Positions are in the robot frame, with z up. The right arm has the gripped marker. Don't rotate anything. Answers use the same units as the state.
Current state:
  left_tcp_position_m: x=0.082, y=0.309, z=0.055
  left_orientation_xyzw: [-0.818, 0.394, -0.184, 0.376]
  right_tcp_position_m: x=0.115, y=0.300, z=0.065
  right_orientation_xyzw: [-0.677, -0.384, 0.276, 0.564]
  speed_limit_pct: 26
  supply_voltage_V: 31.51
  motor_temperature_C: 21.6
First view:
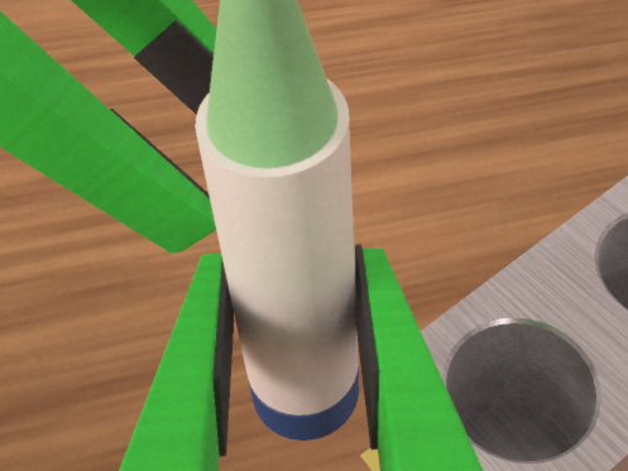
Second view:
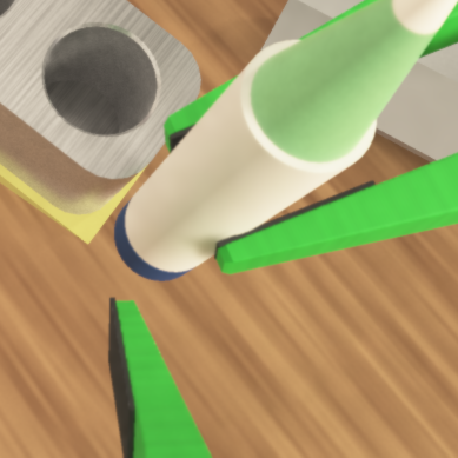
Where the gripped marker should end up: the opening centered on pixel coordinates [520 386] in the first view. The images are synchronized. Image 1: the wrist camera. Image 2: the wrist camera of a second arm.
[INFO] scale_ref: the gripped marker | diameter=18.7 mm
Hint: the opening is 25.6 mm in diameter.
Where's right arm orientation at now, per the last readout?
[-0.677, -0.384, 0.276, 0.564]
